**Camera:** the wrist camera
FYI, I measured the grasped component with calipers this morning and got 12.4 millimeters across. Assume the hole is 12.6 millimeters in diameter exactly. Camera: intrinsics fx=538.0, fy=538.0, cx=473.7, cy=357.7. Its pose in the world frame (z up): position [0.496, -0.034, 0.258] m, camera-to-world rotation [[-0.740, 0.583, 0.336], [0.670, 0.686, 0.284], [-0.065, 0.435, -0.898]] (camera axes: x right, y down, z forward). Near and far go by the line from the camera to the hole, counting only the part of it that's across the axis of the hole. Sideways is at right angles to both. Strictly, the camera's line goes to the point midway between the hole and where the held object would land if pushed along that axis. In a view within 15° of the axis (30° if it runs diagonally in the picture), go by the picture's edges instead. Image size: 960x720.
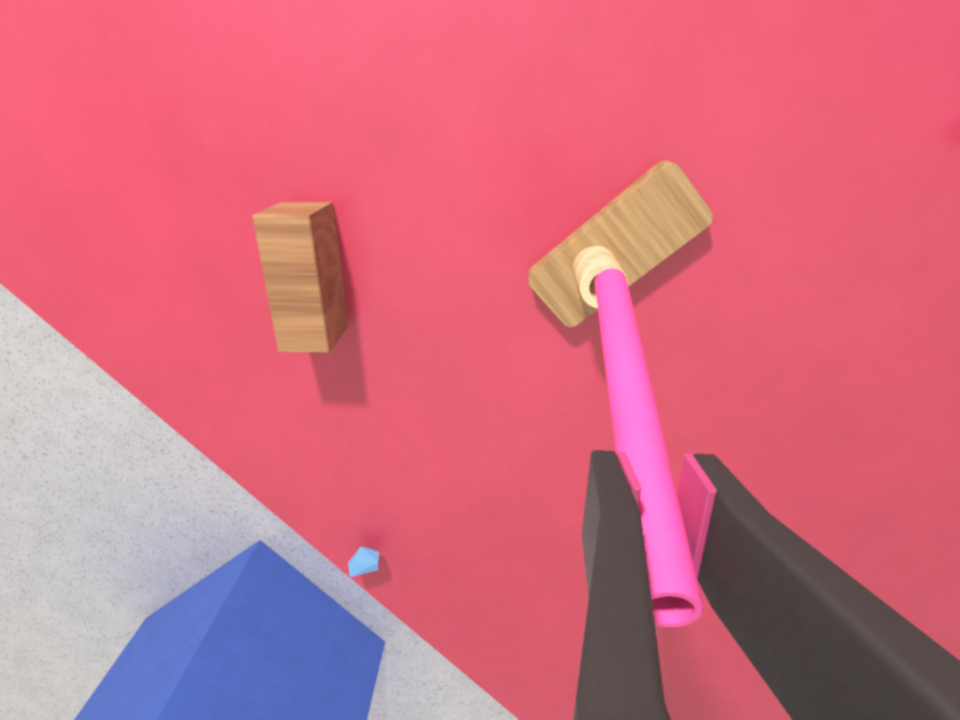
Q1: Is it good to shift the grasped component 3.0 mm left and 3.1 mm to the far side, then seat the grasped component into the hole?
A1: Not yet. Swing the grasped component's tail end 7° right and 6° to the near side, pivoting on its tip. Then make that move, and slide it straight in.

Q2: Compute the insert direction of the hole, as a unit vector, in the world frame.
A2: [0.00, 0.00, -1.00]

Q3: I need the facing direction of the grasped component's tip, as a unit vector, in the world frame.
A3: [-0.15, -0.07, -0.99]

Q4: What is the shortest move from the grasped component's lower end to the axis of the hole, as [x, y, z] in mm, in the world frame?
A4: [3.5, 2.5, 0.0]

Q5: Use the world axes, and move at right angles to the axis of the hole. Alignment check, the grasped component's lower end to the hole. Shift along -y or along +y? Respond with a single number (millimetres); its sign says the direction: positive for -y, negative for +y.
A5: -2.5
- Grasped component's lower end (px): [610, 282]
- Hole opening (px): [604, 286]
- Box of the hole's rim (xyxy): [588, 272, 619, 301]
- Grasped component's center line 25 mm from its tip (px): [616, 313]
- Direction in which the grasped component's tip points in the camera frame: [0.13, -0.56, 0.82]
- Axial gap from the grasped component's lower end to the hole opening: 7.3 mm
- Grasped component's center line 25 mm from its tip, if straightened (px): [621, 304]
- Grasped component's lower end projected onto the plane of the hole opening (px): [607, 277]
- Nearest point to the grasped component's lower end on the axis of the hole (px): [607, 292]
